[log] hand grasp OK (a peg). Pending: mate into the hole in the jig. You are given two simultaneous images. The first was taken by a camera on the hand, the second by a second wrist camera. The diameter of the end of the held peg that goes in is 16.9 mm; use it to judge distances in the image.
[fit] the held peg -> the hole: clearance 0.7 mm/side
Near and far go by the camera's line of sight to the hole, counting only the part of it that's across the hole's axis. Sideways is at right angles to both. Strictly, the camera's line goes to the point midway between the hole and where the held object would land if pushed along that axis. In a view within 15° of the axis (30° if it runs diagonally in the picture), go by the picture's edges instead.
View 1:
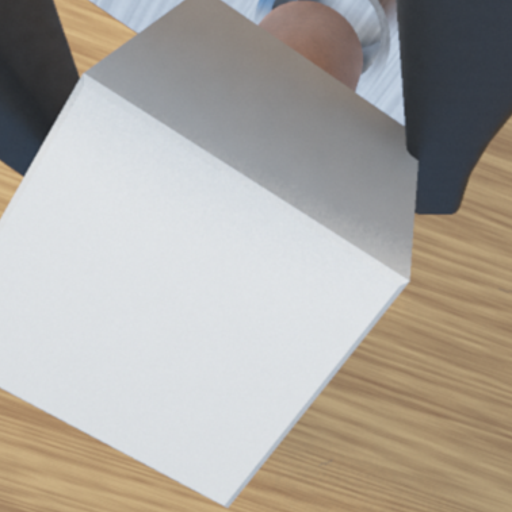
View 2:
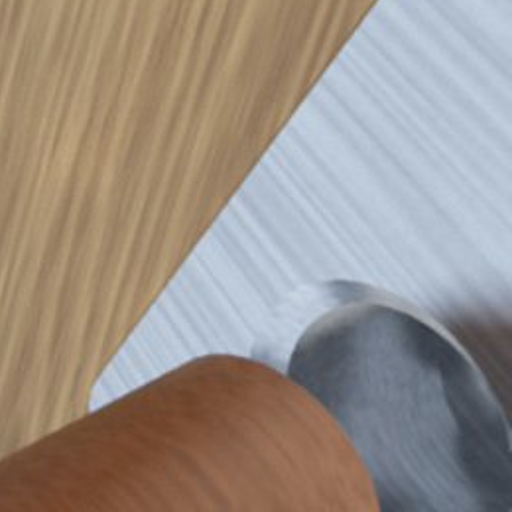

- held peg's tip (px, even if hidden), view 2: (280, 463)
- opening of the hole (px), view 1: (322, 35)
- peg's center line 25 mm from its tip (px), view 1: (283, 100)

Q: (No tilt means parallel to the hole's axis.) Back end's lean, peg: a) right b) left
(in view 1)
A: a
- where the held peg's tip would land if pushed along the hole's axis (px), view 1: (322, 35)

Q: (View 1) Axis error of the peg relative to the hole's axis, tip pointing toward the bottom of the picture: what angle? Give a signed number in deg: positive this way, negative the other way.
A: 8

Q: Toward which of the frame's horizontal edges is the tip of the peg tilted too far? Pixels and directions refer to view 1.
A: Toward the bottom edge
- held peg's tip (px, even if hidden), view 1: (308, 54)
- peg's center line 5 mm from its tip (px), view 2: (231, 492)
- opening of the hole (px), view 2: (369, 439)
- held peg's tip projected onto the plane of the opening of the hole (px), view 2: (368, 439)

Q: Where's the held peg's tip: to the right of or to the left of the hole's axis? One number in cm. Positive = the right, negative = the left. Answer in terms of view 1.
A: 0.00
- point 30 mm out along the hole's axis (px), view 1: (266, 113)
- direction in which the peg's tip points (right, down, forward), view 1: [0.00, -0.43, 0.90]
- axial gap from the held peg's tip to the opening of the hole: 0.82 cm
